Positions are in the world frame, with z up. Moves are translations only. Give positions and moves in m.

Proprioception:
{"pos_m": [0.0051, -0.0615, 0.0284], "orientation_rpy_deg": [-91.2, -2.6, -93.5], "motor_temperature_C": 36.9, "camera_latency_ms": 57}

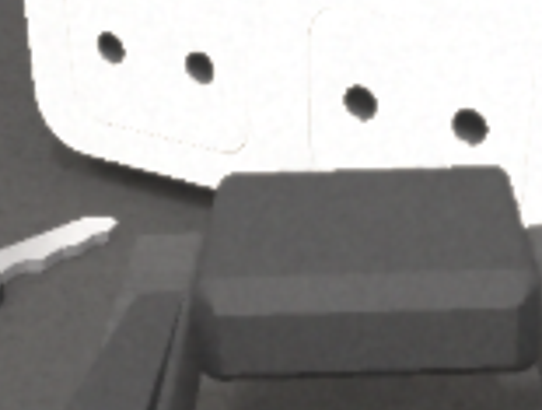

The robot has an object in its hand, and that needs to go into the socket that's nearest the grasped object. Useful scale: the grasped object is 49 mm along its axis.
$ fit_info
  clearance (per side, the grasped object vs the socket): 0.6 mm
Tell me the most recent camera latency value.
57 ms

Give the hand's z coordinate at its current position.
0.0284 m
